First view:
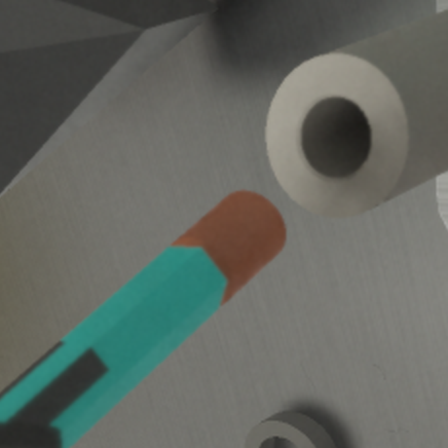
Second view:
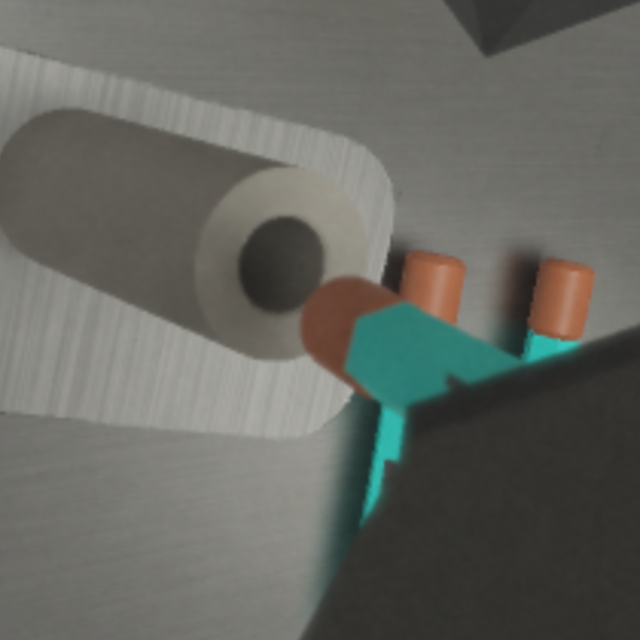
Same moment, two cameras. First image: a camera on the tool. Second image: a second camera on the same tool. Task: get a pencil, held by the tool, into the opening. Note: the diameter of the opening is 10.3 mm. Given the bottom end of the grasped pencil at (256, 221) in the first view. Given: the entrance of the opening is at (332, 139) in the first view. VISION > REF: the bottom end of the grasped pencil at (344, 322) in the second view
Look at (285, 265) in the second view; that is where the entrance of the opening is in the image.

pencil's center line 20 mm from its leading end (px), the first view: (154, 313)
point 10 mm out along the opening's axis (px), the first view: (284, 160)
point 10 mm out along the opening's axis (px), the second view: (338, 284)
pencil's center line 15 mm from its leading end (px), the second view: (404, 358)
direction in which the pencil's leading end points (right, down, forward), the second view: [-0.50, -0.28, 0.82]
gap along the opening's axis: 19.2 mm
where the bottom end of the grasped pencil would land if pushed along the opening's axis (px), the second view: (239, 282)
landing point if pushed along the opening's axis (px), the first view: (351, 176)

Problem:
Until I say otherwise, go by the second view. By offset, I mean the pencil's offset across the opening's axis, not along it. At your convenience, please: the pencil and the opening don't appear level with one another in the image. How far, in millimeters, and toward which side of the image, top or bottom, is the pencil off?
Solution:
Toward the bottom, 3.2 mm

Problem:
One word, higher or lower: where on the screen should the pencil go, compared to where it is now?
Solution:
higher

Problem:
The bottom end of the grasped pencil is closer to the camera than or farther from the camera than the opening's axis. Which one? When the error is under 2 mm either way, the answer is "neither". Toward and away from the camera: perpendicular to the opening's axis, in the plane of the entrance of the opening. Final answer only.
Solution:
closer

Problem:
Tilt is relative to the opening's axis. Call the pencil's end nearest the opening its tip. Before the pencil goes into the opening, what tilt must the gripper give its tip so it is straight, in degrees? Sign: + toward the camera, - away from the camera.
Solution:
+13°
